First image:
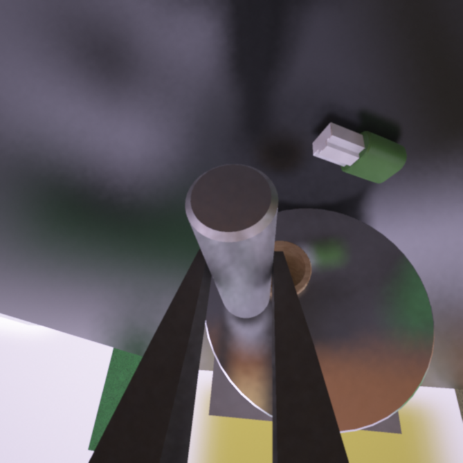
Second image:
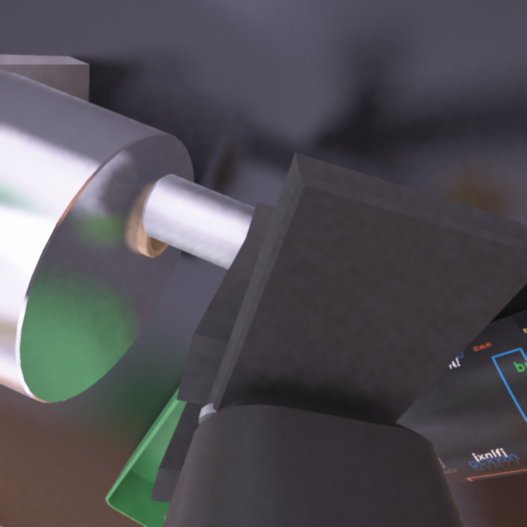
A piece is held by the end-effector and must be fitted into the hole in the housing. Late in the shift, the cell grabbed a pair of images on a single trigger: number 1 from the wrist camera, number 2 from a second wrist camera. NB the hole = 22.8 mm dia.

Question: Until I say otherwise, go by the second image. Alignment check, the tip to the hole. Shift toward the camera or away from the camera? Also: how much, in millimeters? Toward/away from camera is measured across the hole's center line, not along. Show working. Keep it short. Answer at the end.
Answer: The second image: tip at [158, 204], hole at [166, 224]
The first image: tip at [245, 294], hole at [281, 266]
Let g be the gap along the axis, d the offset away from the second image's camera, and s the offset downward in the second image
s ≈ -5.5 mm
In the second image it looks -4.9 mm out along the axis: 0.94 g + 0.35 d + 0.01 s = -4.9
In the first image it looks -15.3 mm out along the axis: 0.39 g + 0.85 d - 0.36 s = -15.3
Solving: g = 2.9 mm, d = -21.7 mm
=> away, 21.7 mm
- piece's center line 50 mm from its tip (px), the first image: [238, 248]
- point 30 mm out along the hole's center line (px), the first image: [286, 237]
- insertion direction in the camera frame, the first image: [0.08, 0.48, 0.87]
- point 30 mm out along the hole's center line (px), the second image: [236, 253]
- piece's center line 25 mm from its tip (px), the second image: [227, 232]
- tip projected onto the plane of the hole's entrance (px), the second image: [150, 200]
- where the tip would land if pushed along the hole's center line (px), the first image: [246, 296]

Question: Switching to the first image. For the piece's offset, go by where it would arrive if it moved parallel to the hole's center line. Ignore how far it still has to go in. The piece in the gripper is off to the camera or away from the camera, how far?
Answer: To the camera, 15.7 mm.

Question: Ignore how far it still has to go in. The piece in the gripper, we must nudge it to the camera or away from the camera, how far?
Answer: Away from the camera, 15.7 mm.
